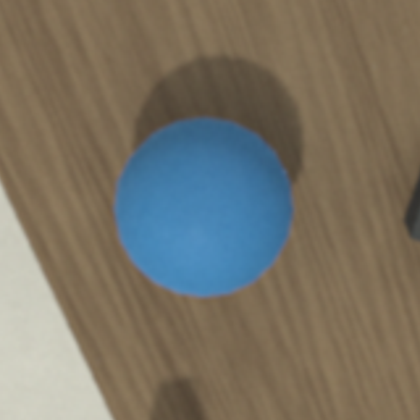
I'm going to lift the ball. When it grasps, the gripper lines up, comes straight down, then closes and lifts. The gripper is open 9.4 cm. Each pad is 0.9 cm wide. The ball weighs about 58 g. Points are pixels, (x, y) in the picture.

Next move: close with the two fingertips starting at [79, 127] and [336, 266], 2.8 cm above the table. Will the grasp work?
Yes
